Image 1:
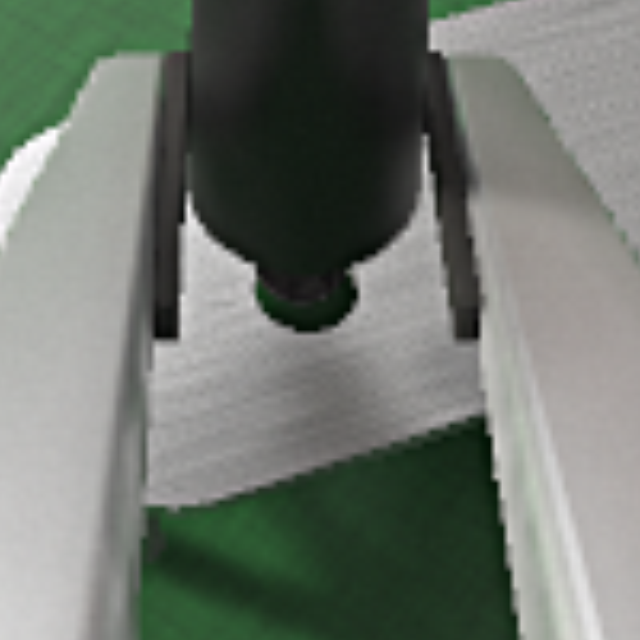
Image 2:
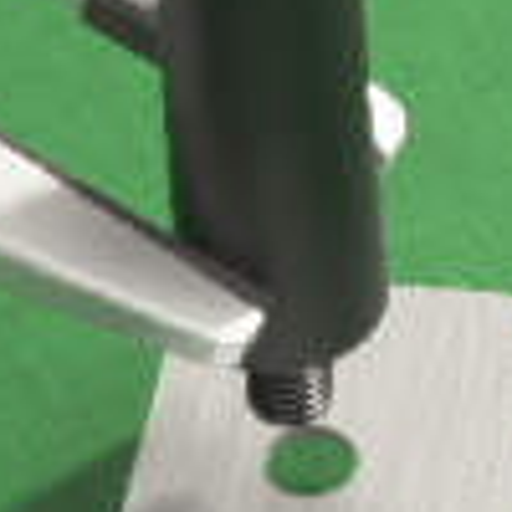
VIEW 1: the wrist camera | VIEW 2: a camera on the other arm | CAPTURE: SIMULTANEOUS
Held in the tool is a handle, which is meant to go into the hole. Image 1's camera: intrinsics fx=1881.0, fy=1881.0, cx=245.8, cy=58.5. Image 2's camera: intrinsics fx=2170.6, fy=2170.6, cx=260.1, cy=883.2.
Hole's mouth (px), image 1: (306,287)
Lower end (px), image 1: (300,265)
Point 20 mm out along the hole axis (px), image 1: (311,175)
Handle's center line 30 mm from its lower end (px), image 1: (307,78)
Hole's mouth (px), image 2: (309,460)
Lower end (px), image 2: (290,398)
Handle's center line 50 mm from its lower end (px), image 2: (260,17)
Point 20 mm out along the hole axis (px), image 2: (300,332)
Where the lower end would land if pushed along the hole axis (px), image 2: (294,448)
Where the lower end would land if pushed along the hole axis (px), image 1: (298,308)
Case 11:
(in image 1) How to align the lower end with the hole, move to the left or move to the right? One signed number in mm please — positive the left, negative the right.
-1
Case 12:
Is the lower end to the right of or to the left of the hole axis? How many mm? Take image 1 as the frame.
Left, 1 mm
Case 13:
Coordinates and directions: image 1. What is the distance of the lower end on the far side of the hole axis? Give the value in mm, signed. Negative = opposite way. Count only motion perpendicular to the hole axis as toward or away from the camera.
-3
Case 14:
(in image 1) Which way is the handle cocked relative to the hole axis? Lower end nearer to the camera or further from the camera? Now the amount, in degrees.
0 degrees
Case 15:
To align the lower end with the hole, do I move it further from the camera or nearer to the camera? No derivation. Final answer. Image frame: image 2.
Nearer
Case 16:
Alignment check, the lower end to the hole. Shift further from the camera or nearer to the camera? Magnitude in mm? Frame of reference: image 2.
Nearer, 2 mm
